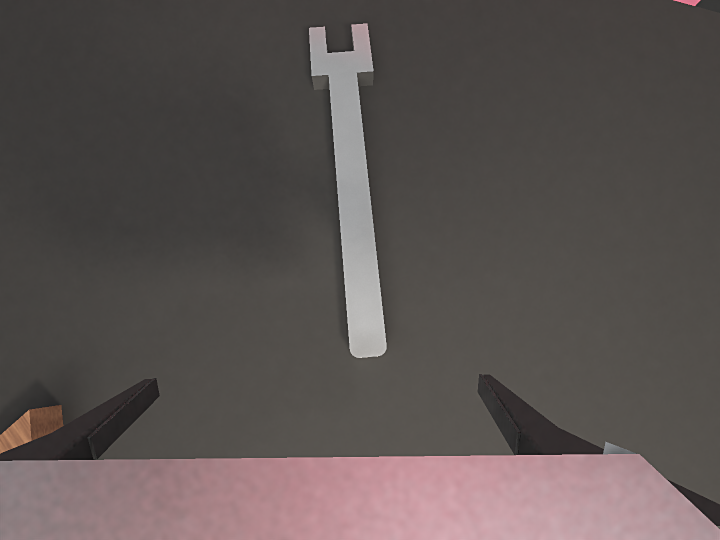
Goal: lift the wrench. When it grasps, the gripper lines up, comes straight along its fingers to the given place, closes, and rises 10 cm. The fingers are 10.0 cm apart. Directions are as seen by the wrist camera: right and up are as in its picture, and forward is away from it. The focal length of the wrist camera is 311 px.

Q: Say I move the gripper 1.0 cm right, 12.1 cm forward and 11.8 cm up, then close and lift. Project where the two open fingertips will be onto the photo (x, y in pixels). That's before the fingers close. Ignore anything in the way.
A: (284, 154) and (427, 151)

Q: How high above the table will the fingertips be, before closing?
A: 0.8 cm

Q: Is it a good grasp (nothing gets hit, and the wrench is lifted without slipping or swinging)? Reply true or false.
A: true

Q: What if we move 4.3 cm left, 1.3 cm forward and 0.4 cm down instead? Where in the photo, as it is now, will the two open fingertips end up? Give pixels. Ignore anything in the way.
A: (59, 384) and (341, 380)

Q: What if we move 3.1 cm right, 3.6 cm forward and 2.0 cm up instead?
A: (284, 307) and (518, 304)
